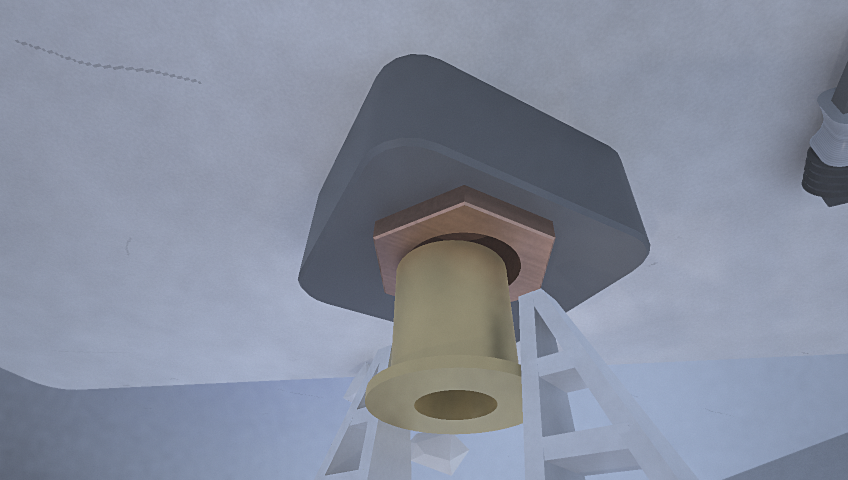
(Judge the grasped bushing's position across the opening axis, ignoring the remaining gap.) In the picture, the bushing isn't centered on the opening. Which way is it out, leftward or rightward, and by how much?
Leftward, 2.3 mm
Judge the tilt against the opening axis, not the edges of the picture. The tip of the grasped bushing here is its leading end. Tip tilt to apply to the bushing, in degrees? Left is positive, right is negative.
-2°
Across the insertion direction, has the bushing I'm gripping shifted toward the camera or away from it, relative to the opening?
It has shifted away from the camera.
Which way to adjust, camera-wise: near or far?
Near.
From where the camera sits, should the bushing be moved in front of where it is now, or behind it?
in front
